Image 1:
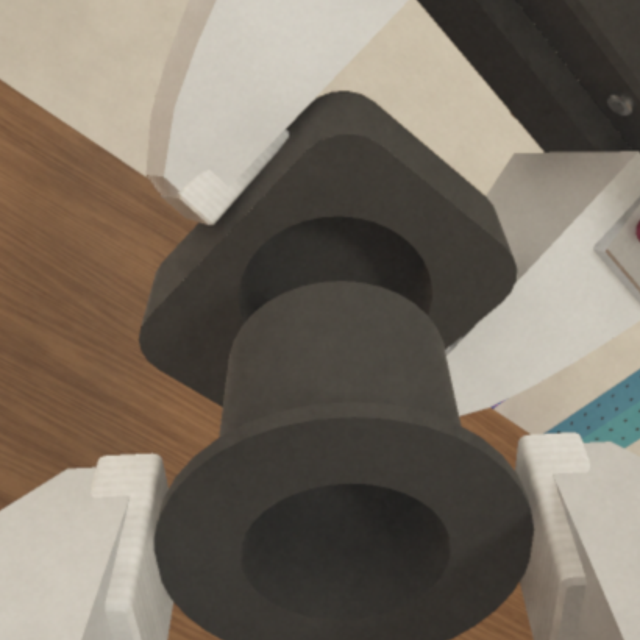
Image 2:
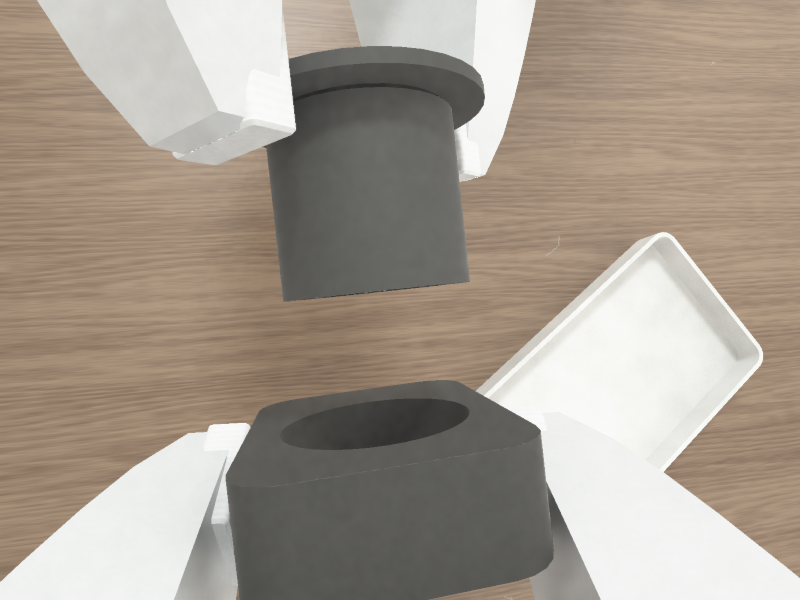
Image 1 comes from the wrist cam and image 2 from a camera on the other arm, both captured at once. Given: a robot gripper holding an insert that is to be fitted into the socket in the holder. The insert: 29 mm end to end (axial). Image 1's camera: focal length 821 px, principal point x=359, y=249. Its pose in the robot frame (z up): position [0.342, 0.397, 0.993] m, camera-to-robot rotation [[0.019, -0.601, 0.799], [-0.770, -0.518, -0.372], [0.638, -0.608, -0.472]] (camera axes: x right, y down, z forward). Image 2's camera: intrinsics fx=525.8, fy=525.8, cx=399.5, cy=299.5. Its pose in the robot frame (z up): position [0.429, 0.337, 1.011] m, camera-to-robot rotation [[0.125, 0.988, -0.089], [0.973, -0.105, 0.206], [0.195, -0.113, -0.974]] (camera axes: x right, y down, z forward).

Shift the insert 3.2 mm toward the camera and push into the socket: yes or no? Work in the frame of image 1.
No. That move goes the wrong way. Move the insert 3.2 mm away from the camera. Then guide it straight in.
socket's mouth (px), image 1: x=336, y=299
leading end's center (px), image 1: x=338, y=370
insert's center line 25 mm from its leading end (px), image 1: x=344, y=524
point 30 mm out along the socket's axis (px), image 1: x=343, y=440
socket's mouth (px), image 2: x=375, y=420
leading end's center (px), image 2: x=377, y=291
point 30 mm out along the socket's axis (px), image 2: x=354, y=233
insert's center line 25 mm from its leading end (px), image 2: x=360, y=132
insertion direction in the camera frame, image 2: [0.11, 0.99, 0.01]
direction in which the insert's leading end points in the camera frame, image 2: [0.11, 0.99, 0.01]
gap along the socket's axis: 20.4 mm
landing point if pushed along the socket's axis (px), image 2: x=392, y=420
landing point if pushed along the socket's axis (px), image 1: x=333, y=283

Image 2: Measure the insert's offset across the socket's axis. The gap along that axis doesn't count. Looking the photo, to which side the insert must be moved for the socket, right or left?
Left
